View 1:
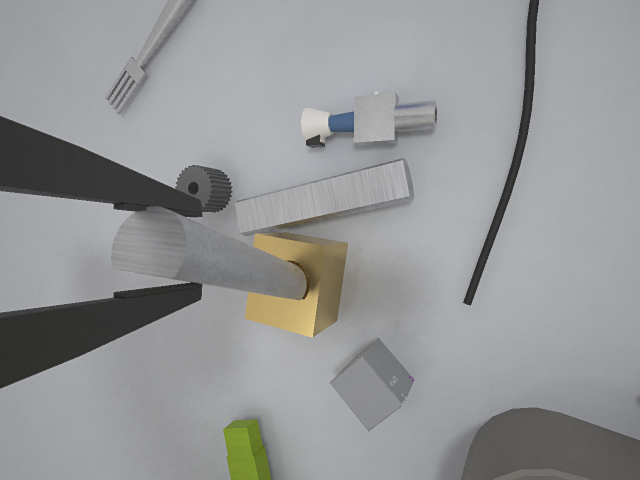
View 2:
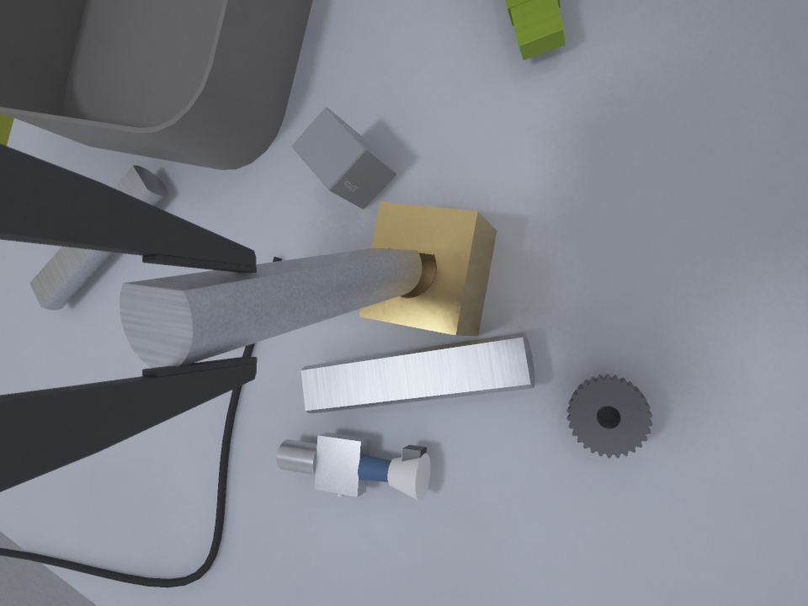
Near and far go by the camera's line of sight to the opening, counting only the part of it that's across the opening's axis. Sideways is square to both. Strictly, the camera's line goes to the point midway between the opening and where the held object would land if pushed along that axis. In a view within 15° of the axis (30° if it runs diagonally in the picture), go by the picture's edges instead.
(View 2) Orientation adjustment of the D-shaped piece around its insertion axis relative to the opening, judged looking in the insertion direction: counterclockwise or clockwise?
clockwise
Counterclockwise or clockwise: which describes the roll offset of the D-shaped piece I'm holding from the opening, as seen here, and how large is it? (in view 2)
Counterclockwise, 4°.
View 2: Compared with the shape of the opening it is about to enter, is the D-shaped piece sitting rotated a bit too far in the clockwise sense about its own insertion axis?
No
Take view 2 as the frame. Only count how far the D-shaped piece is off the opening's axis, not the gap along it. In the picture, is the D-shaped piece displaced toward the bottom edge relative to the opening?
Yes
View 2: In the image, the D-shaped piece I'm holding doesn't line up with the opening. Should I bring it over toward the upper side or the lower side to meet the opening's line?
upper
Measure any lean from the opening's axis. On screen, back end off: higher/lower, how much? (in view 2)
Lower, 15°
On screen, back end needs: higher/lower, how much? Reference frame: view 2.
Higher, 15°
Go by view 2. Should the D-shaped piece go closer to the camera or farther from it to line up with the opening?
Closer
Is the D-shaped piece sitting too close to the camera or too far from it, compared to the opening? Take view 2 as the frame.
Too far
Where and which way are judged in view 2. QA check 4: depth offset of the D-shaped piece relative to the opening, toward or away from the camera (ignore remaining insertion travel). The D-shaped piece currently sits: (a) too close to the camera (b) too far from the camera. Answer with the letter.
b
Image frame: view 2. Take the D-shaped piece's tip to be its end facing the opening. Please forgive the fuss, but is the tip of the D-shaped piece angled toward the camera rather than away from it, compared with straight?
Yes
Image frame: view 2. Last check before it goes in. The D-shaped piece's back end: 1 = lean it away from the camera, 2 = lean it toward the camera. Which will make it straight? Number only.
2
